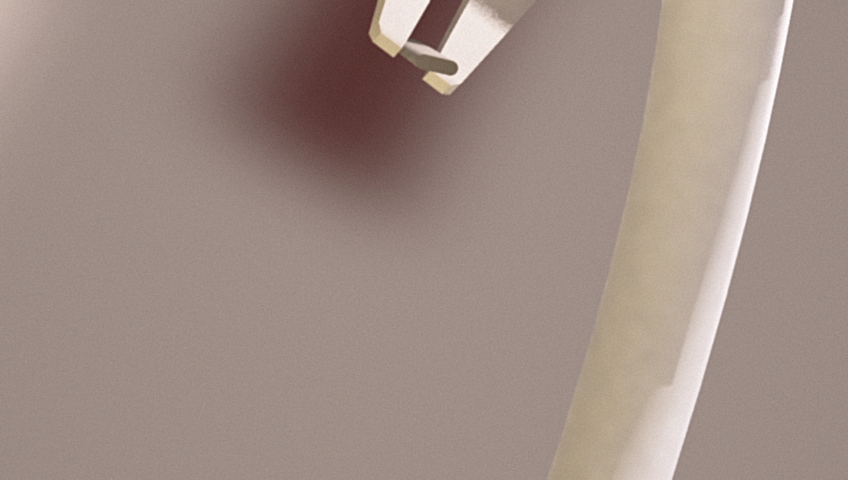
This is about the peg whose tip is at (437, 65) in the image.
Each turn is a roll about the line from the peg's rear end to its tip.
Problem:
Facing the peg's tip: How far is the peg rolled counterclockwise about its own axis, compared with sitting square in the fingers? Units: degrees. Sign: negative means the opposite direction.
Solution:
24
